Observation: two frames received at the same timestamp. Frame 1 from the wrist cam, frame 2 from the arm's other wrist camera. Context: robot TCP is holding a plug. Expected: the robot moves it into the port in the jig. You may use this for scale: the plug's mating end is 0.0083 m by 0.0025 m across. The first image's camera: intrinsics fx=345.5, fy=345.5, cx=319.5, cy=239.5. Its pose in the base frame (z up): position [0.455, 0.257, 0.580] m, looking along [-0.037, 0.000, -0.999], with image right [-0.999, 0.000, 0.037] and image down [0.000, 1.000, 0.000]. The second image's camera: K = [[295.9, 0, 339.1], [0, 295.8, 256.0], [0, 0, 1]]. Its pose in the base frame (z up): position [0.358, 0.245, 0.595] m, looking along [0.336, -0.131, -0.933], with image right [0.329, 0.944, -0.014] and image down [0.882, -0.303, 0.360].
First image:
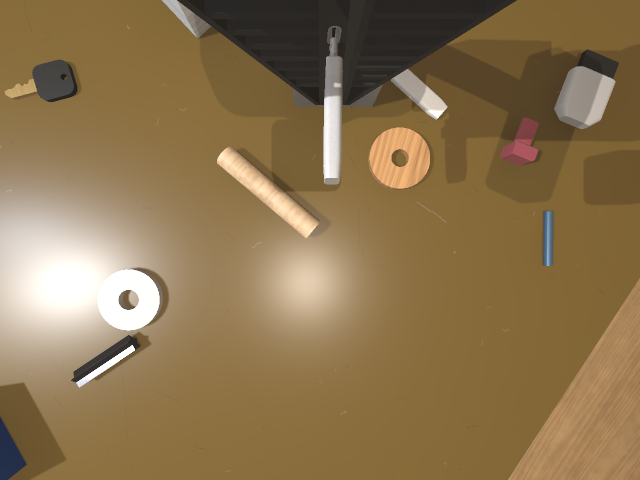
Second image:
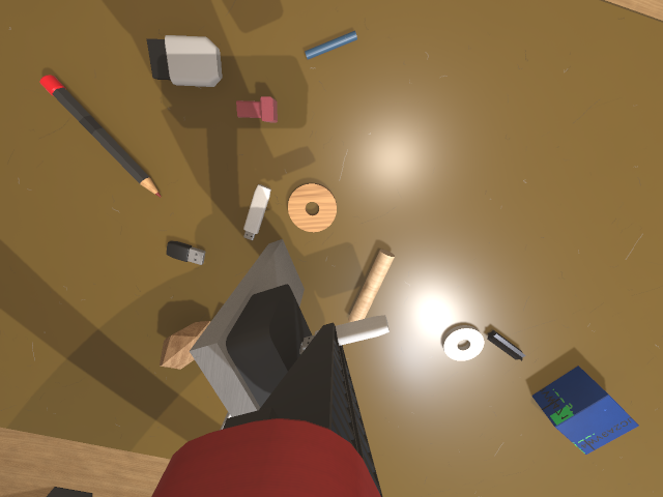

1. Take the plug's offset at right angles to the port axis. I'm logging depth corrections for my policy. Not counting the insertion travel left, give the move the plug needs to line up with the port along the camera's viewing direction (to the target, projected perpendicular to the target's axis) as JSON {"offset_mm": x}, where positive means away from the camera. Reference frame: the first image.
{"offset_mm": -4.4}
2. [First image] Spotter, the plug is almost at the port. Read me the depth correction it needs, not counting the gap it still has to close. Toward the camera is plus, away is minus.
+4.4 mm
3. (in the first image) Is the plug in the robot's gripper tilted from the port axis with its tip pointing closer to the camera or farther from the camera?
farther
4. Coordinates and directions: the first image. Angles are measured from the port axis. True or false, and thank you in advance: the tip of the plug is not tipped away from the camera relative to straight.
False
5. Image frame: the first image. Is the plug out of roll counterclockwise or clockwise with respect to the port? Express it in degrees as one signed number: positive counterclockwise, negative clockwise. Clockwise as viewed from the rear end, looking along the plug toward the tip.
2
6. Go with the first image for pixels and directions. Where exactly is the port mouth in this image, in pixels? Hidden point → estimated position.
(334, 35)
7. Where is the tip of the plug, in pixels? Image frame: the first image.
(333, 44)
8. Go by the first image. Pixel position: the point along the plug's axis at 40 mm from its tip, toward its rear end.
(332, 163)
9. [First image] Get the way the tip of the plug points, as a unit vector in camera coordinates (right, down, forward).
[0.01, -1.00, 0.04]
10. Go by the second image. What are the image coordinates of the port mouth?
(302, 349)
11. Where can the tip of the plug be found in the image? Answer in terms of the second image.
(303, 343)
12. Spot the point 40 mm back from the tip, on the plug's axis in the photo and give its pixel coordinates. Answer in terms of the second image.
(376, 326)
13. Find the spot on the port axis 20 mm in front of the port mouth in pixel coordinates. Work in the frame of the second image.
(338, 339)
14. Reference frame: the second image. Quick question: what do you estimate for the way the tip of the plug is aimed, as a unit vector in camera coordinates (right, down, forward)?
[-0.95, 0.27, 0.16]
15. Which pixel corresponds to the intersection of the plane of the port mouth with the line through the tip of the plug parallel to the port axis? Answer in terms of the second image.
(303, 343)
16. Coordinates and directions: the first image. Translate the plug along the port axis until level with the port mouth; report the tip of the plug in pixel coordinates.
(333, 43)
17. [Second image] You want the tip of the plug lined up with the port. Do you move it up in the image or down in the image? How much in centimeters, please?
down, 0.27 cm
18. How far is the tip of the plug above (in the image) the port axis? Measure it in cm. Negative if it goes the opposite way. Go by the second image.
0.27
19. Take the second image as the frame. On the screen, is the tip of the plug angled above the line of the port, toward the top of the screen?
Yes
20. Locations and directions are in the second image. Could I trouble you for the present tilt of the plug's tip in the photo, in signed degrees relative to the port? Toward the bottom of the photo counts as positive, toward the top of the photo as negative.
-2°
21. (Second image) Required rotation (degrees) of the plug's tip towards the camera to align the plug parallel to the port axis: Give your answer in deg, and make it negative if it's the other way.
1
